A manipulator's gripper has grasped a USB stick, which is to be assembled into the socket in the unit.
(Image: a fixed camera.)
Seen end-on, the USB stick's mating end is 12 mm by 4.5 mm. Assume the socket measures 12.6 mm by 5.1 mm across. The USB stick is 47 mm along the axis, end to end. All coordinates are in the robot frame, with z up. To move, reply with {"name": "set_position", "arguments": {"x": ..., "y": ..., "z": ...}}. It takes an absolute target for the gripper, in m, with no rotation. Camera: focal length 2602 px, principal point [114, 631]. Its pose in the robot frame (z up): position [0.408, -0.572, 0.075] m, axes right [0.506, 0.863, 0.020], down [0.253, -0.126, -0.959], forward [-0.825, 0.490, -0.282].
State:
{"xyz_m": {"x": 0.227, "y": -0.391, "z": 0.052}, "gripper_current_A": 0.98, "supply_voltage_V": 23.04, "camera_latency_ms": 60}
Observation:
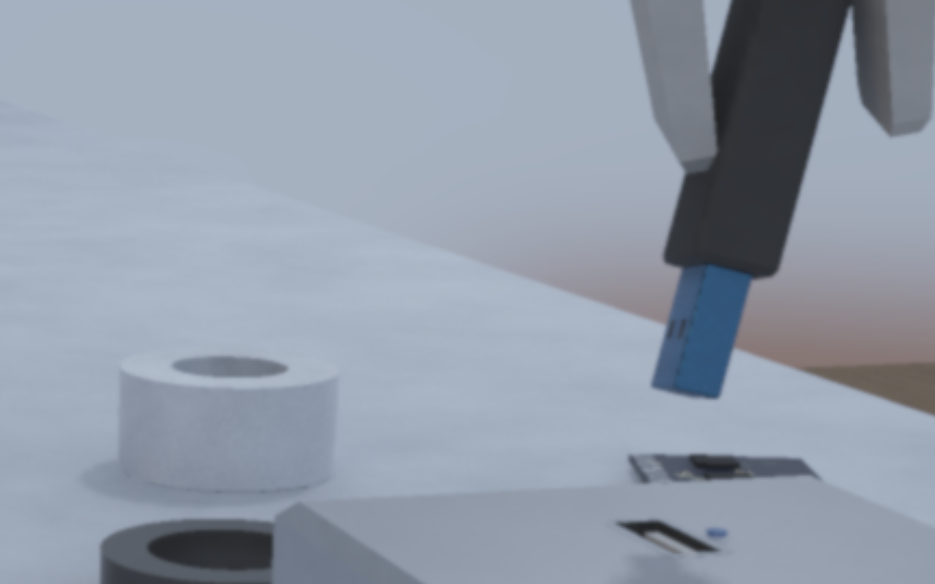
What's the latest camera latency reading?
60 ms
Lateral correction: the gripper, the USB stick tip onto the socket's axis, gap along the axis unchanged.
{"name": "set_position", "arguments": {"x": 0.227, "y": -0.392, "z": 0.052}}
